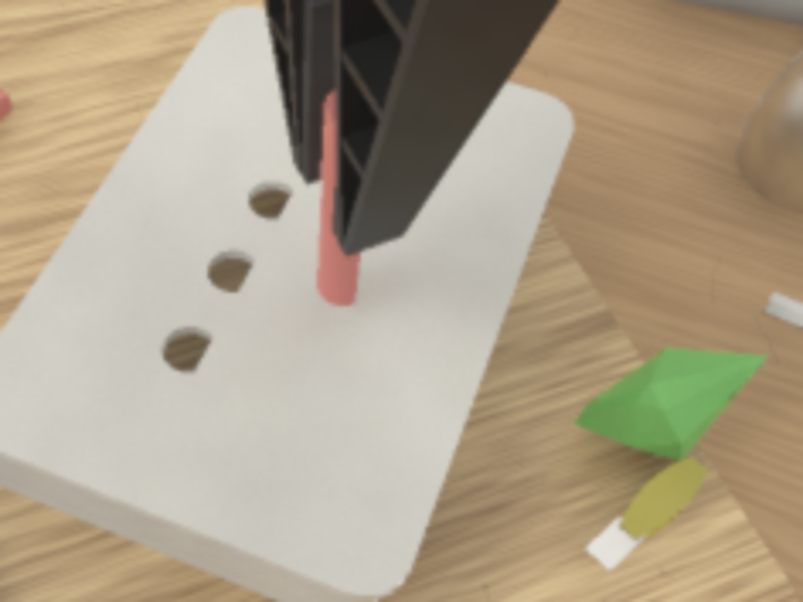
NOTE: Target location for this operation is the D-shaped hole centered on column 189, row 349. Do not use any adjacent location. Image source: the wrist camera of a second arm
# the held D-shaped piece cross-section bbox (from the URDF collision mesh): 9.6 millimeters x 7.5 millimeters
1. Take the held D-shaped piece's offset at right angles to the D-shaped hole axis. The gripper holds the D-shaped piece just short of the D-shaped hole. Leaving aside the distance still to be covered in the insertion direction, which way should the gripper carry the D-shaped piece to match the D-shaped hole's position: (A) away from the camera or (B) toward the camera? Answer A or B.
B
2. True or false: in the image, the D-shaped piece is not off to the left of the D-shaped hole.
True
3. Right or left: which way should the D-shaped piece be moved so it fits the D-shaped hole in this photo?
left
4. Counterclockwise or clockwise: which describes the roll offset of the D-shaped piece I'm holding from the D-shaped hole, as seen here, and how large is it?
Counterclockwise, 16°.
